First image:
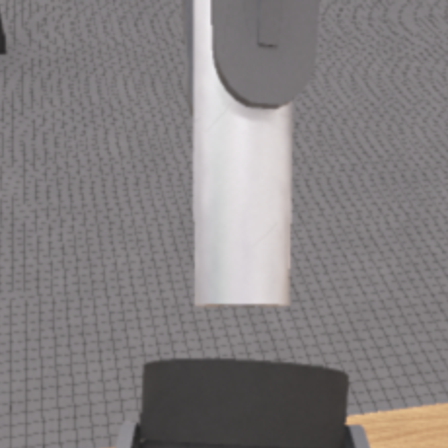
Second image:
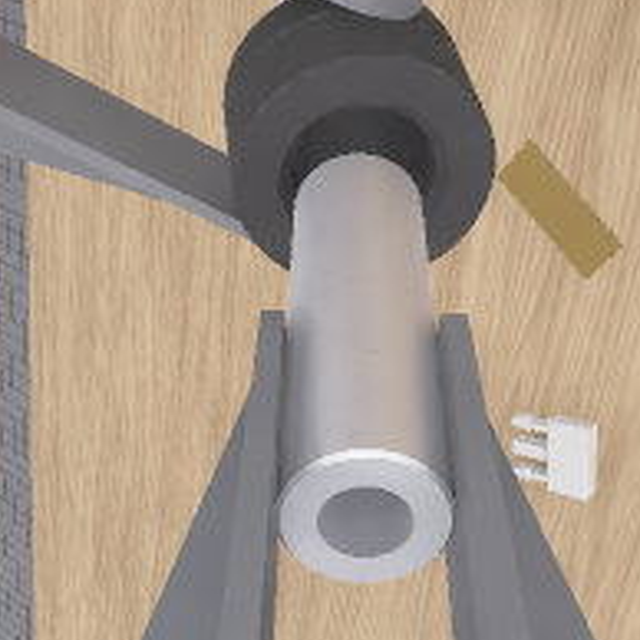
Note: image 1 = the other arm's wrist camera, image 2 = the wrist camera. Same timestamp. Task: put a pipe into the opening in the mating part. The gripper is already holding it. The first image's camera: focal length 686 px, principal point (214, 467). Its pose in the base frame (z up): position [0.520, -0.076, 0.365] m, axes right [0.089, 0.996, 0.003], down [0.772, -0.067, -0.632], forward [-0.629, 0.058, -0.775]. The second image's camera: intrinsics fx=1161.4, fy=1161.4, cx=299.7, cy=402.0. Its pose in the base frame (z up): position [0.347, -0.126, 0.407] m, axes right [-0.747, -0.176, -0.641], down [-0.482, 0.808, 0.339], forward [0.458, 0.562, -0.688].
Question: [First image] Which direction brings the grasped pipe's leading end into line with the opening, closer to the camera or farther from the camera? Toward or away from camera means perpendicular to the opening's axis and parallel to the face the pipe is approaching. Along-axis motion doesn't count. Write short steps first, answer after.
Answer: The first image: tip at (241, 305), opening at (245, 370)
The second image: tip at (358, 212), opening at (365, 180)
Let g be the gap along the axis, d the offset away from the first image's camera, and s the offset to the right in the first image
s ≈ -1.3 mm
In the first image it looks 11.2 mm out along the axis: 1.0 g - 0.09 d = 11.2
In the second image it looks -1.9 mm across the axis (right is positive): 0.85 d - 0.52 s = -1.9
Solving: g = 10.9 mm, d = -3.0 mm
Final answer: Farther
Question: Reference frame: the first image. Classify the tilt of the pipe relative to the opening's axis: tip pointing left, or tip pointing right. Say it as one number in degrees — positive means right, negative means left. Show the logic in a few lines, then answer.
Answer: Tip at (241, 305)
30 mm back along its center line: (243, 121)
If it were straight, that would be at (251, 131)
The difference has a component of 8.2 px left
At about 5.86 px/mm, that's 8.2 / 5.86 = 1.4 mm
Its back end leans asin(1.4 / 30) = 3° that way, so its tip points right
Final answer: 3
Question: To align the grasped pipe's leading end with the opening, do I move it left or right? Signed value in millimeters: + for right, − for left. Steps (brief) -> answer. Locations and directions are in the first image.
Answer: Tip at (241, 305), opening at (245, 370)
Gap along the axis ≈ 11.0 mm
Pushed straight in, it lands at (238, 368)
Its miss has a component of 7.5 px left
Scale that way ≈ 5.59 px/mm
Offset = 7.5 / 5.59 = 1.3 mm
Final answer: 1.3
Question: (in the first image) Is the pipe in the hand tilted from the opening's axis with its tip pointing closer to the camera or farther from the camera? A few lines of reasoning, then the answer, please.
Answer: Tip at (241, 305)
30 mm back along its center line: (243, 121)
If it were straight, that would be at (251, 131)
The difference has a component of 11.5 px closer to the camera
At about 2.63 px/mm, that's 11.5 / 2.63 = 4.4 mm
Its back end leans asin(4.4 / 30) = 8° that way, so its tip points farther from the camera
Final answer: Farther
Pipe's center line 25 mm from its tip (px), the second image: (360, 318)
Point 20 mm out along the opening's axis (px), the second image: (387, 265)
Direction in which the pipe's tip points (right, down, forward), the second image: [0.03, -0.61, 0.79]
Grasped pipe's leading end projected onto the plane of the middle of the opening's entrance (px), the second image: (347, 167)
